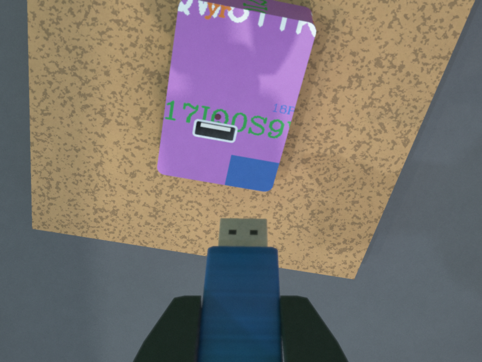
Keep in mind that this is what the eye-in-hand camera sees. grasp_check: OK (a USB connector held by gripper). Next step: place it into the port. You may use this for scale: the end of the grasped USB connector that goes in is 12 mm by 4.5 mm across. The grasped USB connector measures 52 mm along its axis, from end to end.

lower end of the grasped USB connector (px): (243, 224)
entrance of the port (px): (215, 130)
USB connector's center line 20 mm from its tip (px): (242, 280)
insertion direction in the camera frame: [0.02, -0.58, 0.81]
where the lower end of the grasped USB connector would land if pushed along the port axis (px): (246, 134)
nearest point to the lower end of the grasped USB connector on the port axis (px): (204, 220)
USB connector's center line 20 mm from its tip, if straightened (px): (242, 280)
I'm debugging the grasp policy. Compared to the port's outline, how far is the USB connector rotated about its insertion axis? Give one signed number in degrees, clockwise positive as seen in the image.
-11°
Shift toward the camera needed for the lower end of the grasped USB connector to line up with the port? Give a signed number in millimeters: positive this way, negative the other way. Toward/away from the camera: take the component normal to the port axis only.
1
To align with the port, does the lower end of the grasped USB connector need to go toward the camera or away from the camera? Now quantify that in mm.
1 mm toward
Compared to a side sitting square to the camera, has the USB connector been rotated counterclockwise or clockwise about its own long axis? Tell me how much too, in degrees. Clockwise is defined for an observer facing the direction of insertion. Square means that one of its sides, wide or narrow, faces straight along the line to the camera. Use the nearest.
1 degree counterclockwise
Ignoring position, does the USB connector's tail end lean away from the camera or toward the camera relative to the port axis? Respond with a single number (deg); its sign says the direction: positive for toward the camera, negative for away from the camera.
0
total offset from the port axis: 10 mm
